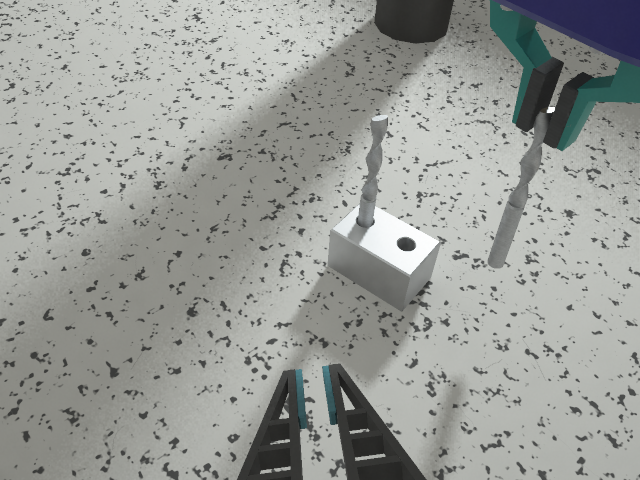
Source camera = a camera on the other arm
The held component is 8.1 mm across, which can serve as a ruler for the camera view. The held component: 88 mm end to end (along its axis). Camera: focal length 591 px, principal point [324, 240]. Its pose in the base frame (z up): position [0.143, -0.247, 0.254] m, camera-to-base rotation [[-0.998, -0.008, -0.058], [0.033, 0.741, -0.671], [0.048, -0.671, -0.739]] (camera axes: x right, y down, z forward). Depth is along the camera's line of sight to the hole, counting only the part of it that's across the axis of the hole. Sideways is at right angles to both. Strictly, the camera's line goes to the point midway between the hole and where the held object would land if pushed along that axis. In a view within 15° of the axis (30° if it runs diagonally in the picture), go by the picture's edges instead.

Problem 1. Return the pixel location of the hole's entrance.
[406, 244]
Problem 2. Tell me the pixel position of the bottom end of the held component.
[495, 263]
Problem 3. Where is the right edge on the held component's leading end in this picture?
[501, 265]
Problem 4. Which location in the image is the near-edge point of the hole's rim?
[404, 250]
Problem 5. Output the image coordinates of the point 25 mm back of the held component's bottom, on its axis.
[507, 227]
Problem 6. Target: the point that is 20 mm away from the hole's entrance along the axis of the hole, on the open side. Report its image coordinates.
[412, 216]
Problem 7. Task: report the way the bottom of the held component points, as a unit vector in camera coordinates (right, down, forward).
[-0.04, 0.72, 0.70]
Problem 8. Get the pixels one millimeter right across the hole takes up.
2.0
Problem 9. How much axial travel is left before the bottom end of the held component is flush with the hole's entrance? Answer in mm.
2.4 mm
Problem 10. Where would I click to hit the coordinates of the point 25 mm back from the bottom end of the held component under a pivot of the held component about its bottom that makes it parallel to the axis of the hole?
[509, 229]
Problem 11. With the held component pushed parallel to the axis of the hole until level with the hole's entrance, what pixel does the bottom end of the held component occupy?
[493, 266]
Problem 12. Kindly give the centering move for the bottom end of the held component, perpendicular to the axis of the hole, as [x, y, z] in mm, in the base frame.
[42.3, -15.0, 0.0]
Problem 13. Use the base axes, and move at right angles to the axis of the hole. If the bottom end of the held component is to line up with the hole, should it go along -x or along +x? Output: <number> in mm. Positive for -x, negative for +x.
-42.3
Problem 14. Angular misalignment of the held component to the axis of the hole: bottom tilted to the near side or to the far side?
near side
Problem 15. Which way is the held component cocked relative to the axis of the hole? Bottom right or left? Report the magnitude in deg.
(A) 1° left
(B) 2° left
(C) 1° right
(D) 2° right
D
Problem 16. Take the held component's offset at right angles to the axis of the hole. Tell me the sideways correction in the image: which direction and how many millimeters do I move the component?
Left, 44.8 mm
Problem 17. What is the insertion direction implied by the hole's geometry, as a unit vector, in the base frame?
[0.00, 0.00, -1.00]
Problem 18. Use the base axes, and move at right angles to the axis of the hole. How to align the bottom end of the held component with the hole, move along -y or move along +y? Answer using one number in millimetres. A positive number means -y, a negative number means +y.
15.0
